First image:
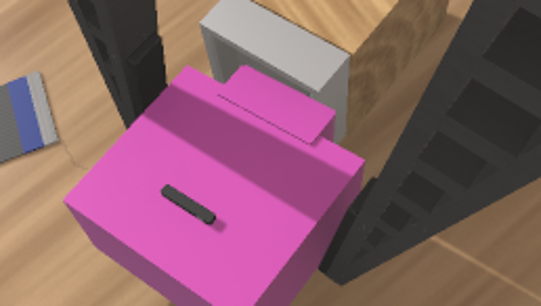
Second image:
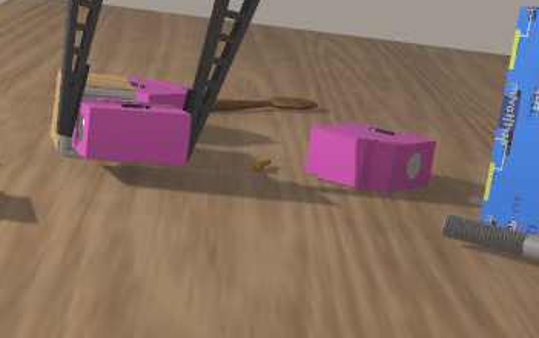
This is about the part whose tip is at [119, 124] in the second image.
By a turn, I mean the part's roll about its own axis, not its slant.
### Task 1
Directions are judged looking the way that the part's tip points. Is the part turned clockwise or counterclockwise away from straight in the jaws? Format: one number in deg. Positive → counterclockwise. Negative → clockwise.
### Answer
9

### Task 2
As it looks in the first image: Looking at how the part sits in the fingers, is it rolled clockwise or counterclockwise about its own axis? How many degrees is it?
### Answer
Counterclockwise, 9°

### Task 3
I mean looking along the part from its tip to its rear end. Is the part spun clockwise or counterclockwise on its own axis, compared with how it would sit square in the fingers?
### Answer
Clockwise

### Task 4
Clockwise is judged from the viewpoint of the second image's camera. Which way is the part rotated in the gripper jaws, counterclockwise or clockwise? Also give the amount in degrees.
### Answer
Counterclockwise, 9°
